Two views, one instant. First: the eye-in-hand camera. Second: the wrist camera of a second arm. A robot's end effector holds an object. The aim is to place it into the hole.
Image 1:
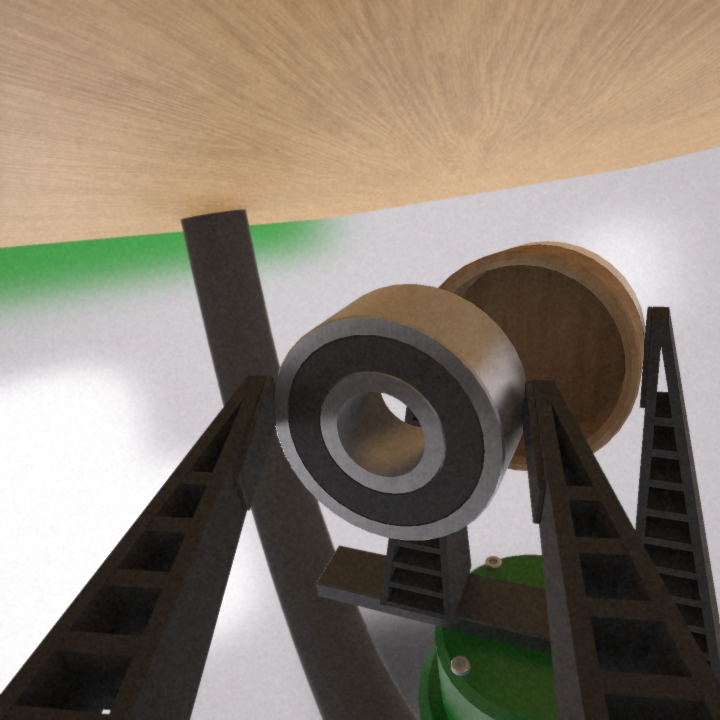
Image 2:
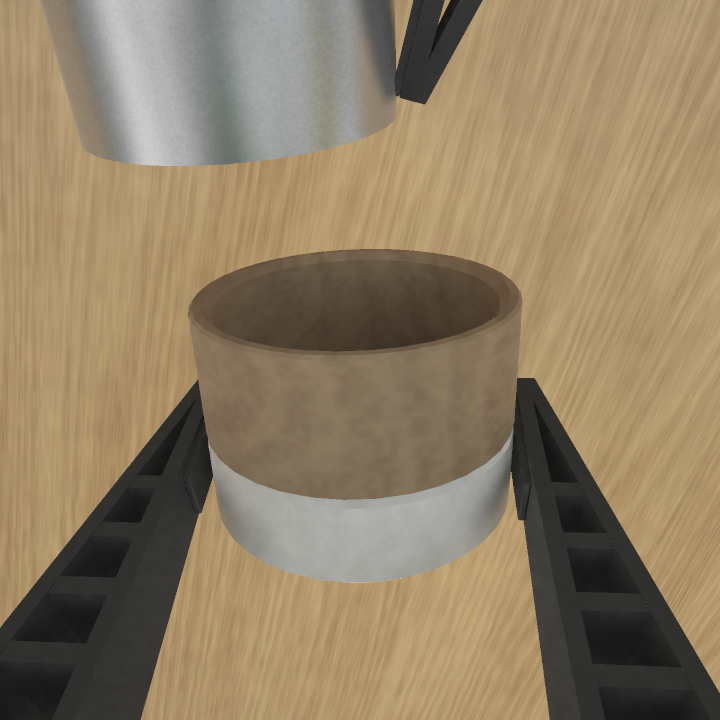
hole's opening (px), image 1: [518, 365]
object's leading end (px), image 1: [418, 390]
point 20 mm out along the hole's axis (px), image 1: [492, 395]
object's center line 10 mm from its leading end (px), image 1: [394, 417]
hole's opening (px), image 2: [354, 290]
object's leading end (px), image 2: [243, 120]
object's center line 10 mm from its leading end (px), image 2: [228, 21]
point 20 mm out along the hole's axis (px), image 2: [347, 120]
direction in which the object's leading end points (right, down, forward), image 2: [0.06, 0.84, 0.54]
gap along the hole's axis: 20 mm
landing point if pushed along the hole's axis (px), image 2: [261, 291]
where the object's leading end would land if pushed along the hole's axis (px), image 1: [454, 361]

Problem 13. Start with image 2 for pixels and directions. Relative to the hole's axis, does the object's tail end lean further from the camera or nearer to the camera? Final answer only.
nearer

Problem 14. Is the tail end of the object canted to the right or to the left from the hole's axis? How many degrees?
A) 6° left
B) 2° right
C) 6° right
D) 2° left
D

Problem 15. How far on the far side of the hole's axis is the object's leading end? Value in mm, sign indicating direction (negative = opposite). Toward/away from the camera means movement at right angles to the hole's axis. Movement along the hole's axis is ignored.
2

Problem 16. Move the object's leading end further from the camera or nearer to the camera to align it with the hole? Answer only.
nearer

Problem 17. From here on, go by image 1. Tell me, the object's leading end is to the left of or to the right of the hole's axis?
left

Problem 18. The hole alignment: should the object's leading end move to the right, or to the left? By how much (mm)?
right, 12 mm
